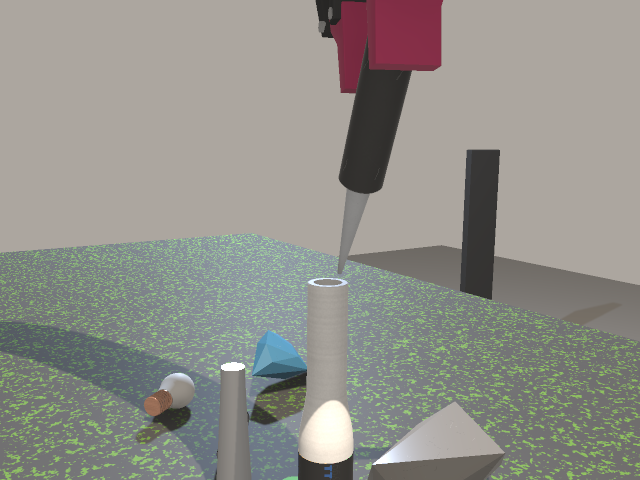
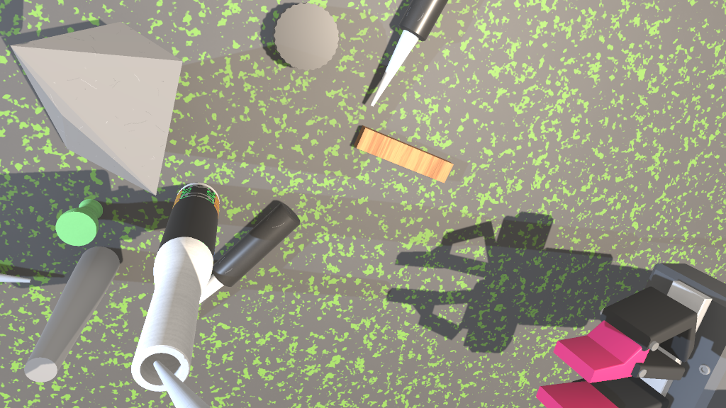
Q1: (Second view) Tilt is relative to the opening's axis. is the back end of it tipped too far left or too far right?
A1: right
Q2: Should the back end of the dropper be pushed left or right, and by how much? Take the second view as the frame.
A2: Left, 26°
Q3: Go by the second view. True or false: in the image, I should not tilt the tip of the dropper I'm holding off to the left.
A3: True
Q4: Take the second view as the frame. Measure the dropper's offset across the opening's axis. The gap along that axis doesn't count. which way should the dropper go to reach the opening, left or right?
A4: right
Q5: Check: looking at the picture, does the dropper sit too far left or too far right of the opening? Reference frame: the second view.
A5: Too far left
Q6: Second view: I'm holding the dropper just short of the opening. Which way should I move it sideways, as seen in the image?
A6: Right.
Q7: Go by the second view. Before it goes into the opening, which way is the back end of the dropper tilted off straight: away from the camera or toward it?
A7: The back end is tilted 11° toward the camera.
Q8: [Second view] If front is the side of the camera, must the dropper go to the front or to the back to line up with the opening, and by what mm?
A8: To the back, 5.2 mm.
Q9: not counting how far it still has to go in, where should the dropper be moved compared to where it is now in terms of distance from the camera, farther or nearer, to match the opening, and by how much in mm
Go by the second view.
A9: farther, 5.2 mm
